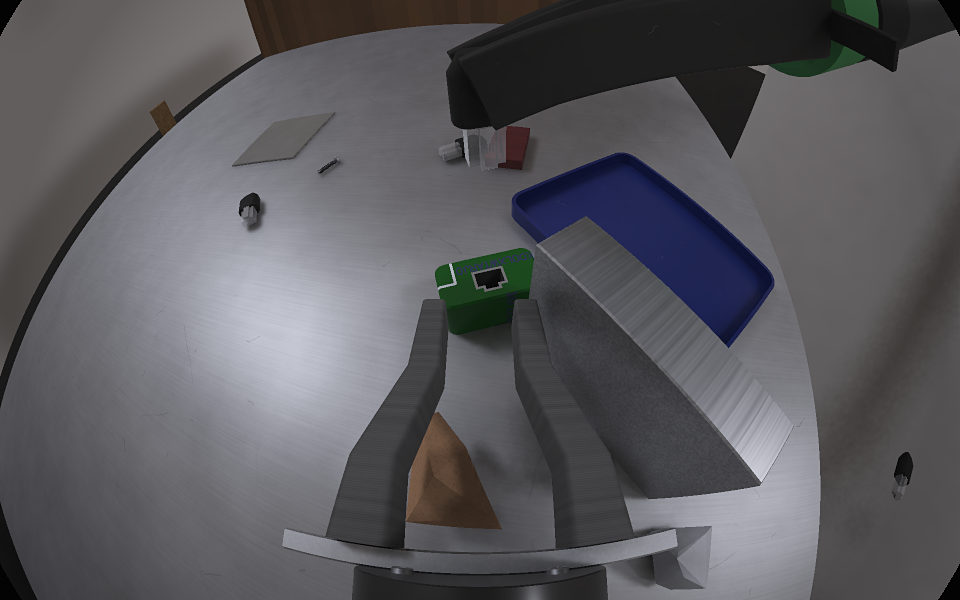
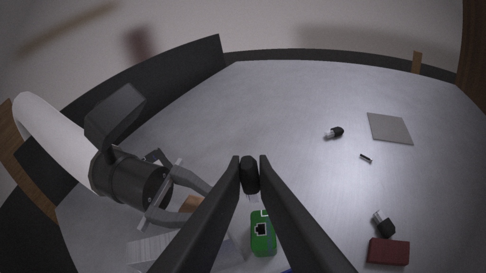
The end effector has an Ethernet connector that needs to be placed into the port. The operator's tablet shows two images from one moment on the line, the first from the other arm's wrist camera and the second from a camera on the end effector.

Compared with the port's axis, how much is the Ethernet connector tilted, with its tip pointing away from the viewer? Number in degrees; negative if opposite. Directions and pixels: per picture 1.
0
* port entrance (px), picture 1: [489, 277]
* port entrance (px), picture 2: [261, 229]
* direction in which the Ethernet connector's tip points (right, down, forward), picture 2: [0.17, 0.79, 0.58]
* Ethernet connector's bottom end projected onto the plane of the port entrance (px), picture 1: [489, 276]

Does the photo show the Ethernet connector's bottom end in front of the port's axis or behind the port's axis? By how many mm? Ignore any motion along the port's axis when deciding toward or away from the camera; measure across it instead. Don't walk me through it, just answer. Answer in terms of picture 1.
behind, 0.8 mm

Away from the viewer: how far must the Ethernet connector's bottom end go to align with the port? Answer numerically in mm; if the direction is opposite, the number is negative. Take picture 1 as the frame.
-0.8
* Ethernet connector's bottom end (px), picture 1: [485, 160]
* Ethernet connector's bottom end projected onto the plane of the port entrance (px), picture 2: [262, 229]
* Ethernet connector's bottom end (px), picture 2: [254, 196]
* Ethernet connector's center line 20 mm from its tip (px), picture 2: [250, 179]
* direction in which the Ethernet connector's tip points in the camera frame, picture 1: [0.04, 0.54, 0.84]
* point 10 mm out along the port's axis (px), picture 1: [488, 263]
